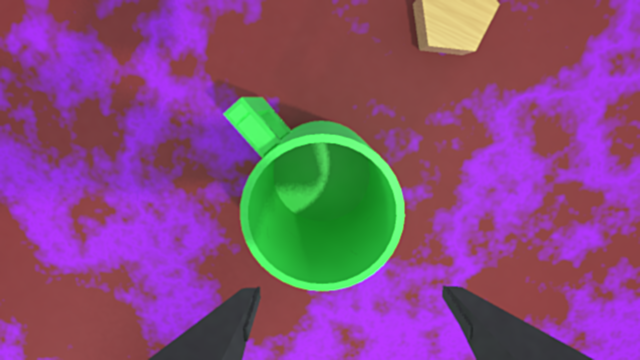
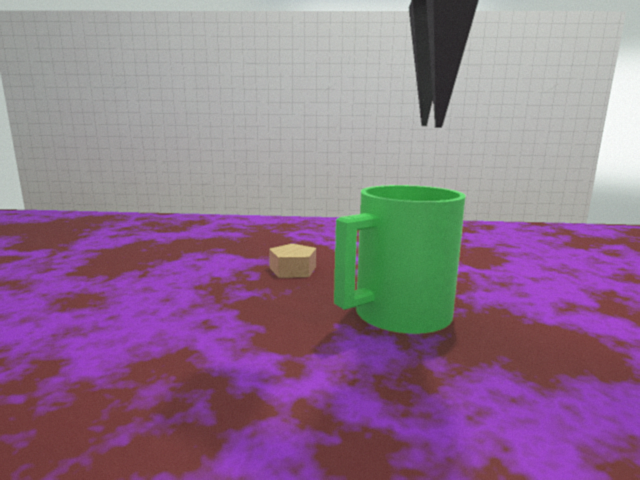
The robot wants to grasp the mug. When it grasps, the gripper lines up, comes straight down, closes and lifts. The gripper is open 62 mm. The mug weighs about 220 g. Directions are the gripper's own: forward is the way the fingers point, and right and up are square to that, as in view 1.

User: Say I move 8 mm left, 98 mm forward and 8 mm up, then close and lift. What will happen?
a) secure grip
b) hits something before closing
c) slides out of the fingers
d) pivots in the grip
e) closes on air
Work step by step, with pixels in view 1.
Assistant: Open fingertips: (273, 195) and (376, 194)
Their height above the table: 45 mm
Way in: a finger hits the mug at (395, 218).
Answer: b

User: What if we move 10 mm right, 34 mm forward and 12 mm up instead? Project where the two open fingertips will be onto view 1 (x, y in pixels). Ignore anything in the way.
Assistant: (296, 225) and (440, 224)
